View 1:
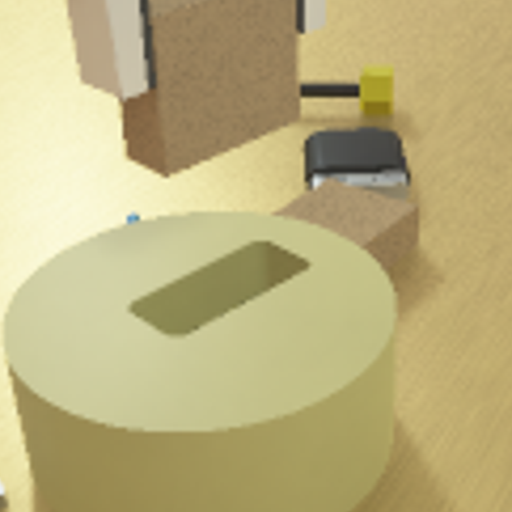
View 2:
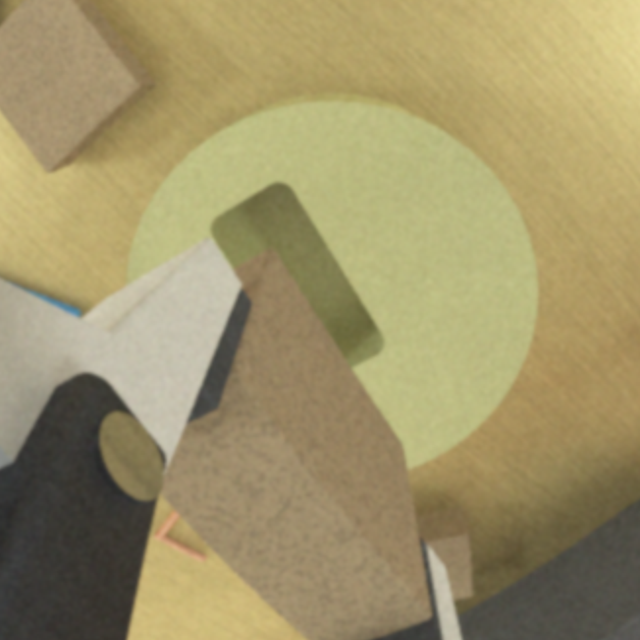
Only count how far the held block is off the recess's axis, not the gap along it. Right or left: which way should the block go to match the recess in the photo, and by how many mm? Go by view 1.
Left, 1.3 mm
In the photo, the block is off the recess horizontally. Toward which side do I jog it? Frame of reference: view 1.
The left side
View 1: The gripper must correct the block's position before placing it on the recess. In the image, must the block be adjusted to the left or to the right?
To the left
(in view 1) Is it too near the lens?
Yes
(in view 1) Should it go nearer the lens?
No
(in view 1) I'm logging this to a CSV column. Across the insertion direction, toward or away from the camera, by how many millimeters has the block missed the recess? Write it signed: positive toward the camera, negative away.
2.2
